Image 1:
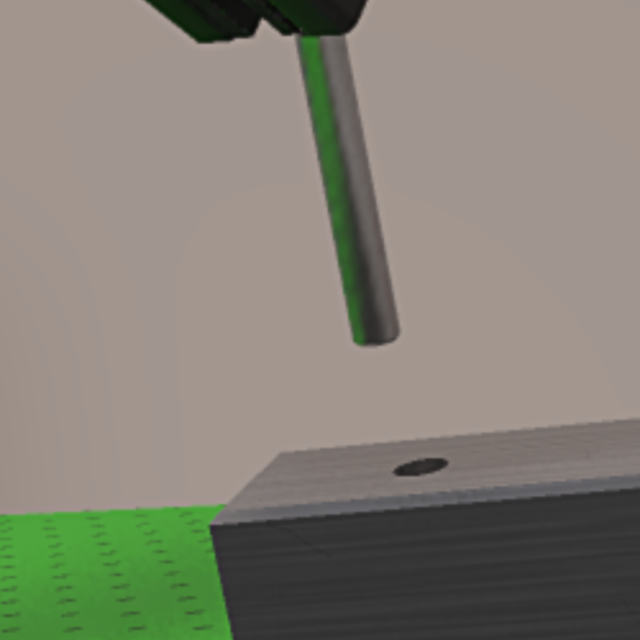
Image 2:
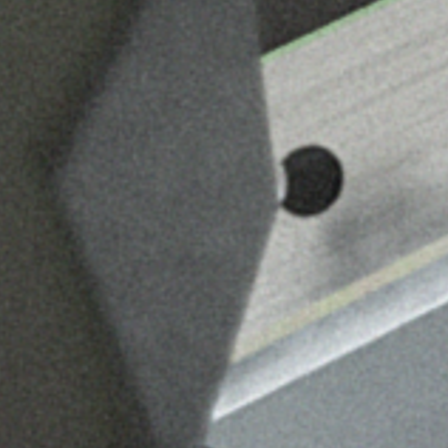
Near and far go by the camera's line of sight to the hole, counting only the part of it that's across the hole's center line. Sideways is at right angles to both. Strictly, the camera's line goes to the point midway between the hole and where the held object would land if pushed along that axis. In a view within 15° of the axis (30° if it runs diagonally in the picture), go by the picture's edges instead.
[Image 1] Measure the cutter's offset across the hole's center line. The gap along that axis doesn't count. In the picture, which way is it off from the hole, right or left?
left
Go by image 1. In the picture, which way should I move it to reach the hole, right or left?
right
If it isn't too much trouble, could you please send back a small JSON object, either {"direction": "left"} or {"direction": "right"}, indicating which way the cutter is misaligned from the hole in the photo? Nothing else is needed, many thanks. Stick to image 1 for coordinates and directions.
{"direction": "left"}
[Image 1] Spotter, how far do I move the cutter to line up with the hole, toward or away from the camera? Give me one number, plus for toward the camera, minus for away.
-1.5 mm
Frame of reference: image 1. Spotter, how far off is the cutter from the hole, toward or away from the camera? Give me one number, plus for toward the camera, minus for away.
+1.5 mm
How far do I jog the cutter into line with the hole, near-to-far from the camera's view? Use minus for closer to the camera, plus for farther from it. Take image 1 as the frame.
+1.5 mm
